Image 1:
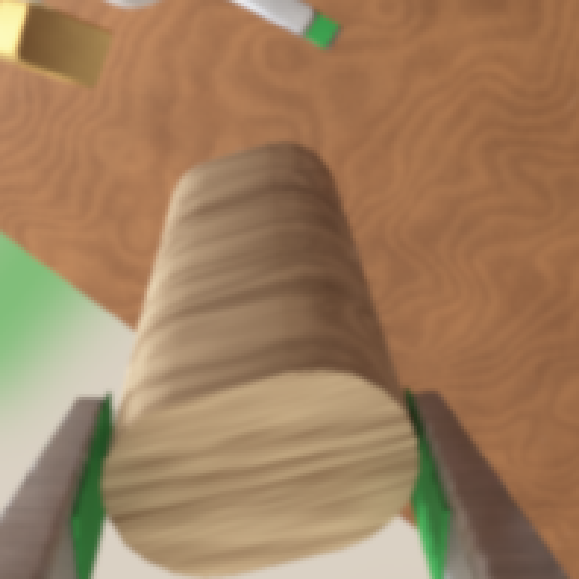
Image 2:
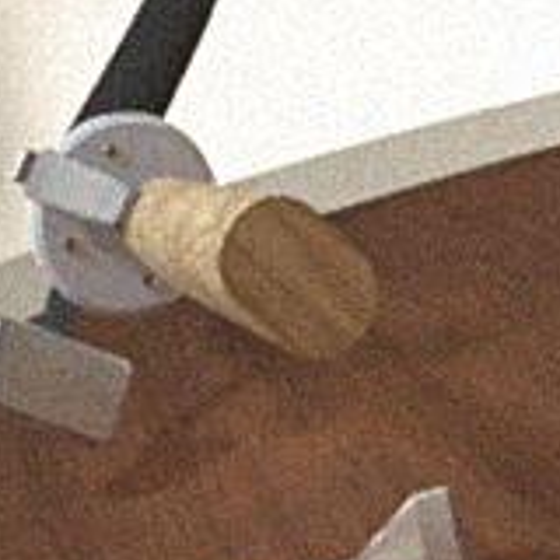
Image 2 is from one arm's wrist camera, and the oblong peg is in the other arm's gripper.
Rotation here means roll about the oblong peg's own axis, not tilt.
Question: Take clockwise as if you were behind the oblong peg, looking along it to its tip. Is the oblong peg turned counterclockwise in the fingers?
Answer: Yes

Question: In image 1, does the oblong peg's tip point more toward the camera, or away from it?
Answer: Away

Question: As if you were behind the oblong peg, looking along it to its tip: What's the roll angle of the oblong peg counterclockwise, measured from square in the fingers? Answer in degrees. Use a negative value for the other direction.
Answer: 15
